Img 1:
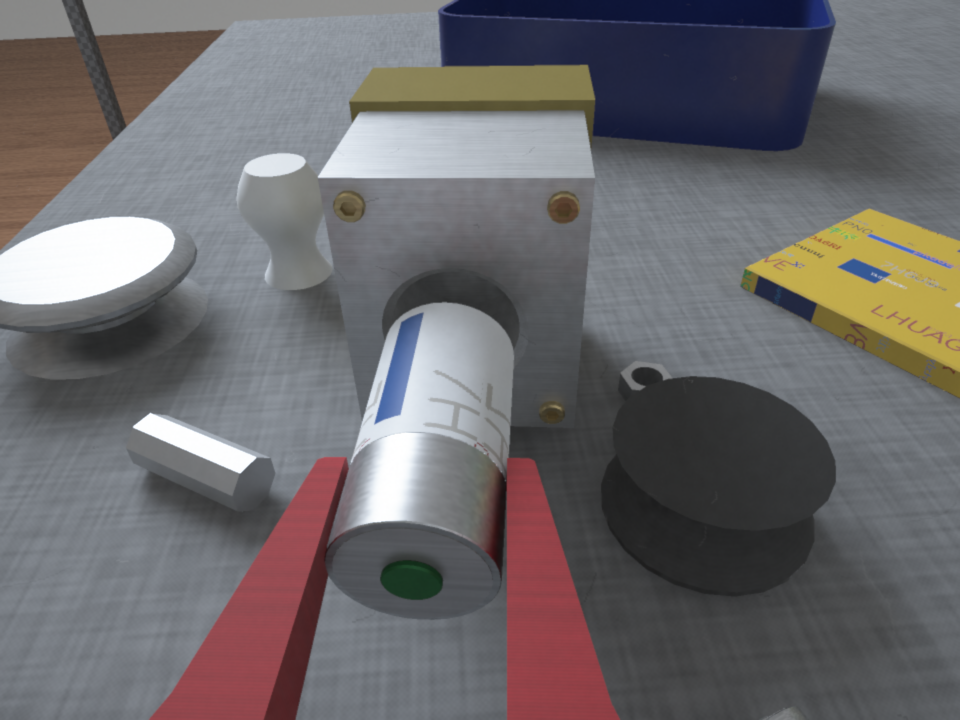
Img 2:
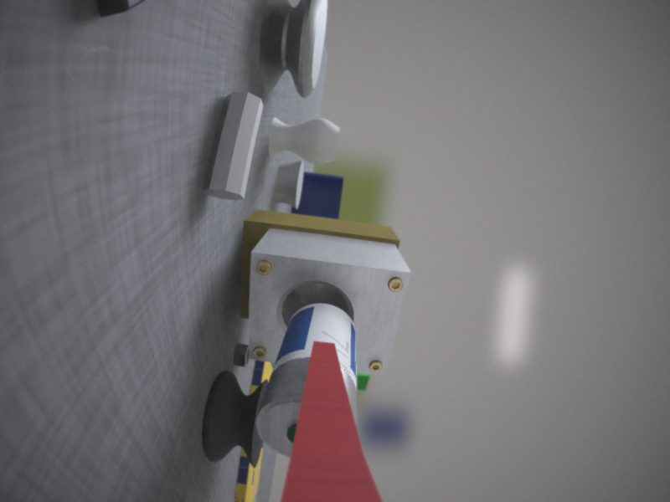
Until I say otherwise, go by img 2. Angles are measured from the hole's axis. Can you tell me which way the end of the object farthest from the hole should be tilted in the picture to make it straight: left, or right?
Right
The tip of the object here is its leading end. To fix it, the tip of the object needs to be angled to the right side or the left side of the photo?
It needs to be angled to the left side.
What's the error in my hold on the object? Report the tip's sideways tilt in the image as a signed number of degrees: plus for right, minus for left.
3°
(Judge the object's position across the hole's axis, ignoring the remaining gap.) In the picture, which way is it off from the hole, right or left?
right
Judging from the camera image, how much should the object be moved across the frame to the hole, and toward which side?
3 mm toward the left
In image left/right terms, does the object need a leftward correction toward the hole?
Yes
